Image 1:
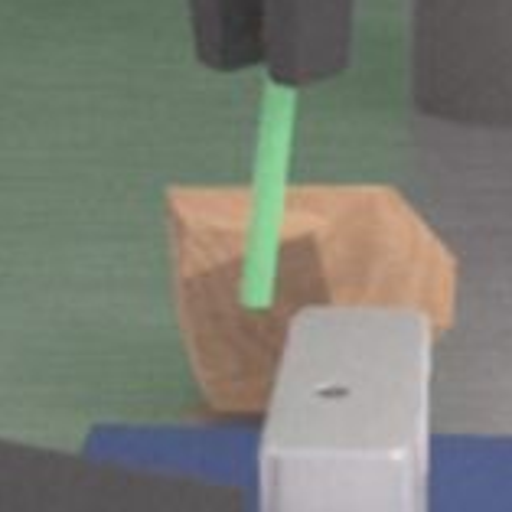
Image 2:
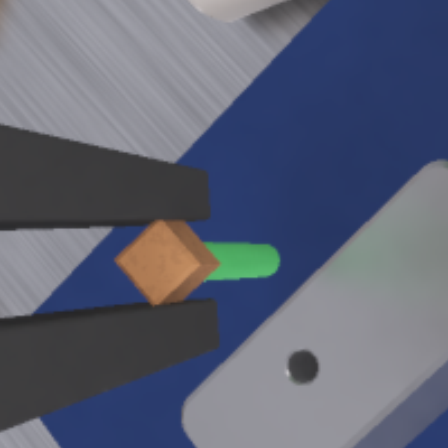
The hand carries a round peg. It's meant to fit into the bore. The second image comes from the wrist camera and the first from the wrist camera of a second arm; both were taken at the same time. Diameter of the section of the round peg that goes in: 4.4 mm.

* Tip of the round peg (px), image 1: (254, 303)
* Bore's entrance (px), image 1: (331, 390)
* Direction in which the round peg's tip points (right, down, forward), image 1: [-0.12, 0.96, 0.27]
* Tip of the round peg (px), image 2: (263, 260)
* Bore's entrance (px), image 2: (301, 366)
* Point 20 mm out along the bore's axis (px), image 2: (239, 380)
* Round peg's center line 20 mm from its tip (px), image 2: (224, 261)
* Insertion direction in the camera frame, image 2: [0.44, 0.04, 0.90]
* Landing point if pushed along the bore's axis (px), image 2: (293, 258)
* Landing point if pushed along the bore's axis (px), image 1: (255, 364)
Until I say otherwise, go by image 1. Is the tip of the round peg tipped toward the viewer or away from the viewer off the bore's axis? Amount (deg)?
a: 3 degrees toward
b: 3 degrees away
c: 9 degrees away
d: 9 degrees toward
d
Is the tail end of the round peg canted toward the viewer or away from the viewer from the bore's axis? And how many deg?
9 degrees away
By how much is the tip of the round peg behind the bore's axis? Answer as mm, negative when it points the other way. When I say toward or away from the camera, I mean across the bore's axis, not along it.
10.4
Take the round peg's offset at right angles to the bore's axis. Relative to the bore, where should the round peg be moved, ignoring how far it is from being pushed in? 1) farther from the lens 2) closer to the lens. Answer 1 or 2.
2
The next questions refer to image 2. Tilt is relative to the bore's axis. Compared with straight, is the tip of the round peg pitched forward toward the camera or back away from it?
The tip is pitched back away from the camera.
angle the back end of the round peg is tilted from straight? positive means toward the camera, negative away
+11°
